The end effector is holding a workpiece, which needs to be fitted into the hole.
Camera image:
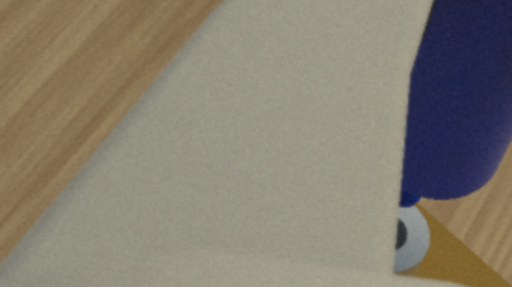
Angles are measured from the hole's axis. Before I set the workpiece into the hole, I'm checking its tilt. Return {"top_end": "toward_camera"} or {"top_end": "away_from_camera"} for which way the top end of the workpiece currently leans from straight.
{"top_end": "toward_camera"}

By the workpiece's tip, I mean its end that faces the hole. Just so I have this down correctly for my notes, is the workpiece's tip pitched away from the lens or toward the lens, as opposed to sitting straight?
Away
